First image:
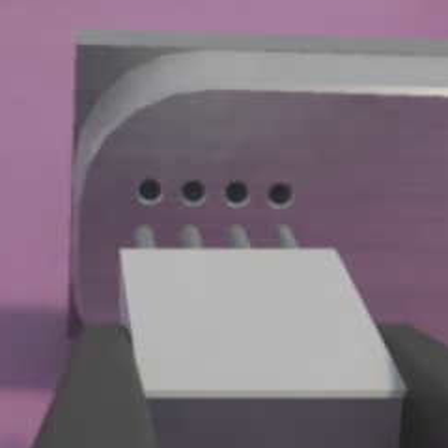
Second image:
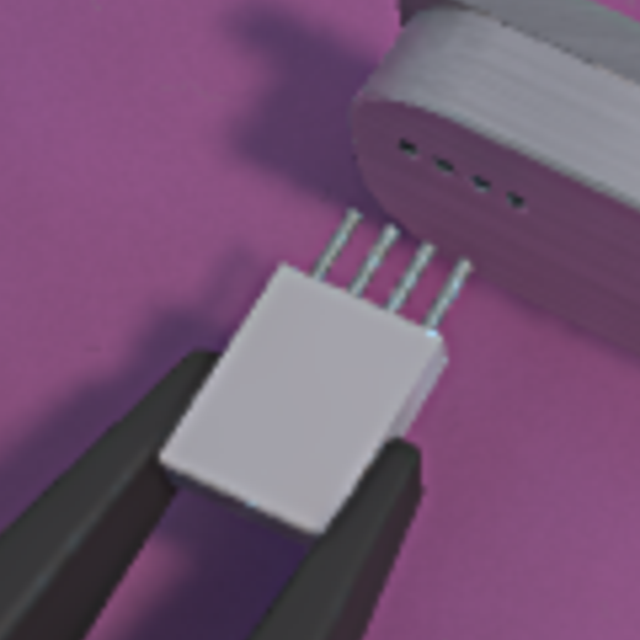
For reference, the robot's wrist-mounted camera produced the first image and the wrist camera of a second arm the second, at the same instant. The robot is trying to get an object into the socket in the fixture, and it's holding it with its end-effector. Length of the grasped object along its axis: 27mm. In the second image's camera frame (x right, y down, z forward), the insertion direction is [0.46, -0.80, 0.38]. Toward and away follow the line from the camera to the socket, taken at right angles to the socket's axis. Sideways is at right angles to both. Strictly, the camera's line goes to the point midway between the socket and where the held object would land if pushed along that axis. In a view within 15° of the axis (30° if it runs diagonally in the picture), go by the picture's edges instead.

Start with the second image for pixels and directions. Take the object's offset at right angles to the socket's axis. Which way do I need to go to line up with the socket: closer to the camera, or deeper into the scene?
Closer to the camera.
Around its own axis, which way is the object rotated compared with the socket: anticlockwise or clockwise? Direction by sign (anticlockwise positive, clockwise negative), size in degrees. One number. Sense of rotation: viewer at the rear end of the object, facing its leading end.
+1
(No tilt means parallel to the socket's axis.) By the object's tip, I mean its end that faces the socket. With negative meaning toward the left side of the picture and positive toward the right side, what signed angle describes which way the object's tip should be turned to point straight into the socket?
+2°
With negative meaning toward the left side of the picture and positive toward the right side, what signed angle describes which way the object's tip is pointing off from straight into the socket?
-2°
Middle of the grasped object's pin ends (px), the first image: (212, 234)
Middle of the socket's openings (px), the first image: (215, 193)
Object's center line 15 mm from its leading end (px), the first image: (241, 326)
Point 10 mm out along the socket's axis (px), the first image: (227, 243)
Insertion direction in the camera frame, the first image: [0.03, -0.29, 0.96]
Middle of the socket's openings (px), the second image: (461, 174)
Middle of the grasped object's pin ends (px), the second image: (410, 238)
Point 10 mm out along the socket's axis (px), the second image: (400, 267)
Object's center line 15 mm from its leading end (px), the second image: (320, 384)
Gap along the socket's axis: 7.1 mm
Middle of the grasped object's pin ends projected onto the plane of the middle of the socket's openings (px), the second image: (453, 174)
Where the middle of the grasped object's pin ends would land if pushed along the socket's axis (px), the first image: (204, 199)
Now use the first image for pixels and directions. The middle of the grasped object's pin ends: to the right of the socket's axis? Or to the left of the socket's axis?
Left
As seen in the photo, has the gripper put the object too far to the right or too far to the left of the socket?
It has put it too far to the left.
